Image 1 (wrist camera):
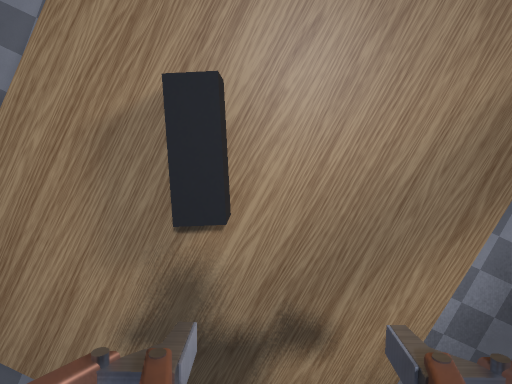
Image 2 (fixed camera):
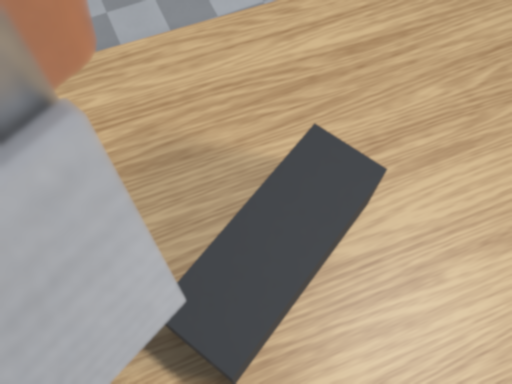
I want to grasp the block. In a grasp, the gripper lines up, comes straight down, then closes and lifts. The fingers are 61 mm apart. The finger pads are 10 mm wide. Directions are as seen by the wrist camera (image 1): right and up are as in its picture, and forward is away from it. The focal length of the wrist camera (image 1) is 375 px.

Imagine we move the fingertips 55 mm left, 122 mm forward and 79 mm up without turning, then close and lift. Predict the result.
The fingers miss it, and close on air.
